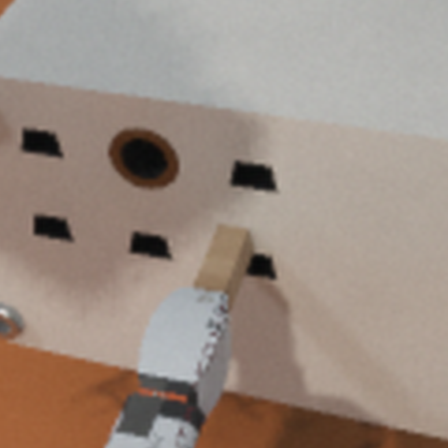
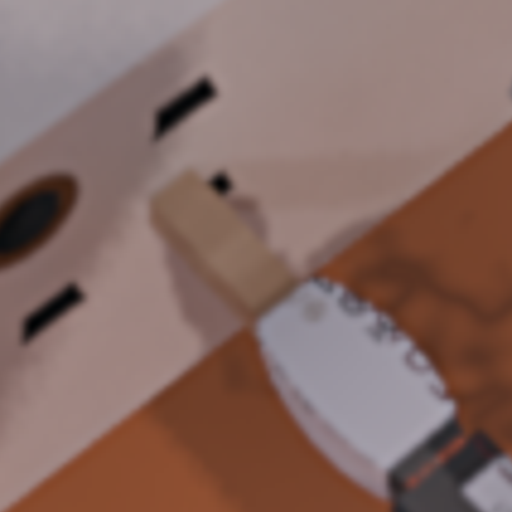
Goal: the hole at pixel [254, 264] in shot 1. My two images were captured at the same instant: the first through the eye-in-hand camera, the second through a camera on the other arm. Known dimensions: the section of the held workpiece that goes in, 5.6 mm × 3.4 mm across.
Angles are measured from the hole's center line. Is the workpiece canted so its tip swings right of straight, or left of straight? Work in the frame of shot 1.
Left
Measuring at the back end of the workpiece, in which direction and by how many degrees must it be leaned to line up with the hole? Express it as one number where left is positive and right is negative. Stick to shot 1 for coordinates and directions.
+2°
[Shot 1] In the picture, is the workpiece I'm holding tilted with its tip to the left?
Yes
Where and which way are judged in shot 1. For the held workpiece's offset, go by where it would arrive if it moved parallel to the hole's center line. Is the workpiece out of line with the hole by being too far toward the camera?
Yes
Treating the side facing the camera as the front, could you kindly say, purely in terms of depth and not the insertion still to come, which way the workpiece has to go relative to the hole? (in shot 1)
Toward the back
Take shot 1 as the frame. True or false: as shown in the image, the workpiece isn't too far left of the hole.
False
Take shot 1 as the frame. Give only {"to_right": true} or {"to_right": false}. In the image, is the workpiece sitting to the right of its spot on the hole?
{"to_right": false}
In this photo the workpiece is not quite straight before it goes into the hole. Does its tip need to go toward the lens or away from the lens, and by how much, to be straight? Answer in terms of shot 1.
Away from the lens, 2°
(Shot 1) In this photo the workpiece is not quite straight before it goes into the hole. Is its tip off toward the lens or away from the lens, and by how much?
Toward the lens, 2°
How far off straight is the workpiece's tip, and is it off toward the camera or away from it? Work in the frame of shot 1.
2°, toward the camera
